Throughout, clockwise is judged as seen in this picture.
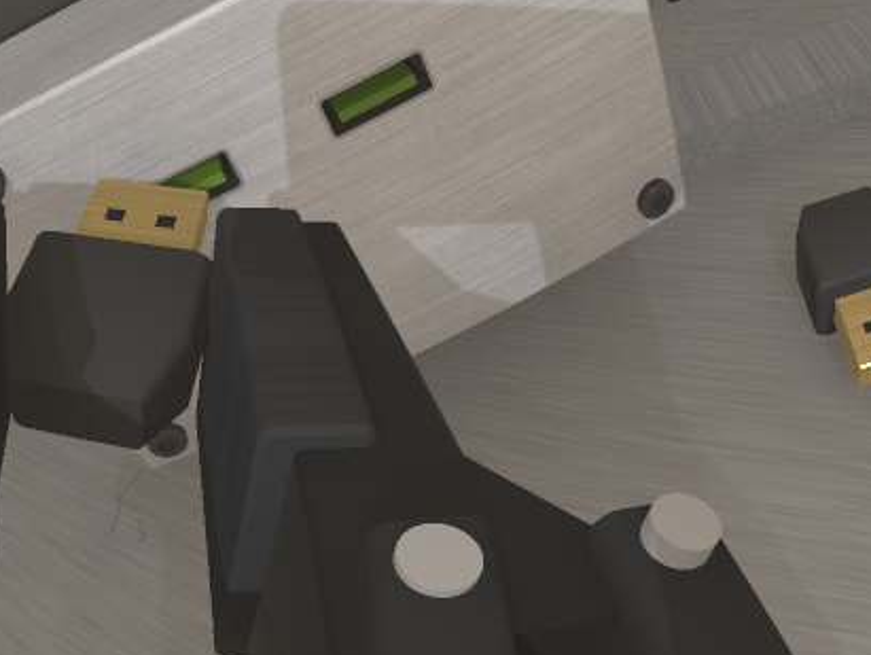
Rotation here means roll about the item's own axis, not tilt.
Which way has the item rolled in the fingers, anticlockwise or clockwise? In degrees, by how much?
anticlockwise, 5 degrees

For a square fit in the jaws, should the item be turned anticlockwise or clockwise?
clockwise
